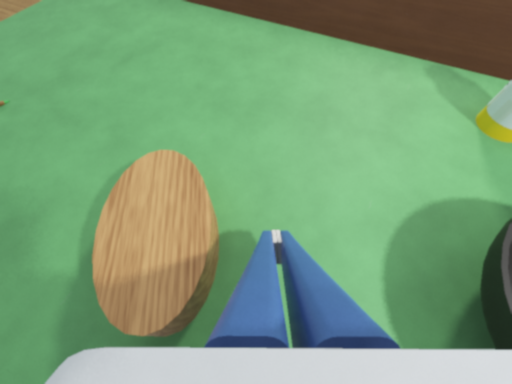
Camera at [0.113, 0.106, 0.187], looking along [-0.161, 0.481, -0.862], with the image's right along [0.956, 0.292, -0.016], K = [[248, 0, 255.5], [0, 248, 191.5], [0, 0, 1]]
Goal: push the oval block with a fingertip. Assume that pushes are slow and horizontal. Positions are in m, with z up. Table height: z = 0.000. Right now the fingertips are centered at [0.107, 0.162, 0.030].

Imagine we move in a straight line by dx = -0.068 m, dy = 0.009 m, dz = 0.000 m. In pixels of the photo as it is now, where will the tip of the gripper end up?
[187, 202]

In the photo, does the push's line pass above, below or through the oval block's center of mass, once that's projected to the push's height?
Above it

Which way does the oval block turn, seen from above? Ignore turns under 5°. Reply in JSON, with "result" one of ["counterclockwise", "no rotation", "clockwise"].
{"result": "counterclockwise"}

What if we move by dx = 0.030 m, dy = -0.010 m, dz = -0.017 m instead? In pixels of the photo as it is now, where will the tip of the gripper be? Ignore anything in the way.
[312, 274]

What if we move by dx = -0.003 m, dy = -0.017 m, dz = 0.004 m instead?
[264, 261]

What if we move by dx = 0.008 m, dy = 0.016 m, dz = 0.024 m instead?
[296, 205]

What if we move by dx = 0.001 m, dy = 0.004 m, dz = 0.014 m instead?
[279, 227]

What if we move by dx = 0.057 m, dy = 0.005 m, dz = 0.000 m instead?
[365, 258]

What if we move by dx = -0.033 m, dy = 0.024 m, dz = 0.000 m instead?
[239, 197]
